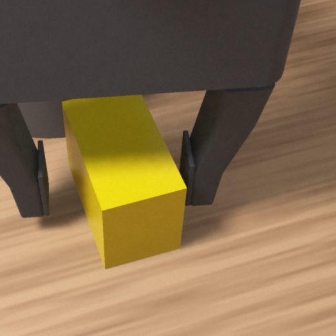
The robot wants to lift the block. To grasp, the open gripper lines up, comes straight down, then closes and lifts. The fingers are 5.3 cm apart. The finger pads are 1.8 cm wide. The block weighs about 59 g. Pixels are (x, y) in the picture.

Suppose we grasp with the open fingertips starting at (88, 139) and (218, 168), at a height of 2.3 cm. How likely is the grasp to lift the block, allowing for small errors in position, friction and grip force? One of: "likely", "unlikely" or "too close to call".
unlikely
